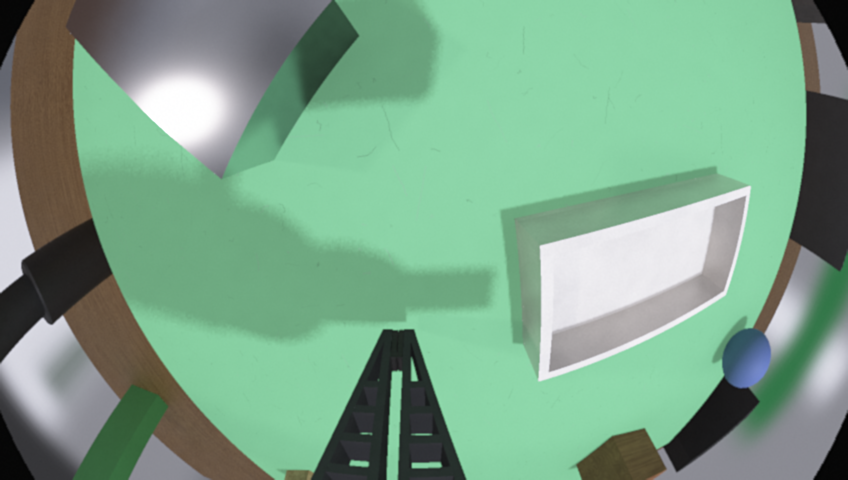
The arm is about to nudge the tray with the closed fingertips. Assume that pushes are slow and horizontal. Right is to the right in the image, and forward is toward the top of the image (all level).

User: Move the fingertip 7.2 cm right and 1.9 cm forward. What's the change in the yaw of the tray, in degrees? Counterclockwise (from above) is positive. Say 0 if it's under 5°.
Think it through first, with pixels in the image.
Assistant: The push goes from [399, 336] to [593, 283].
In the image, it goes mostly right.
The center of mass is at [650, 262]. Projected to the push's height, it's at [655, 266].
The push's line passes through the center of mass.
Pushing right, through the center of mass, slides it with almost no turn.
Answer: 0
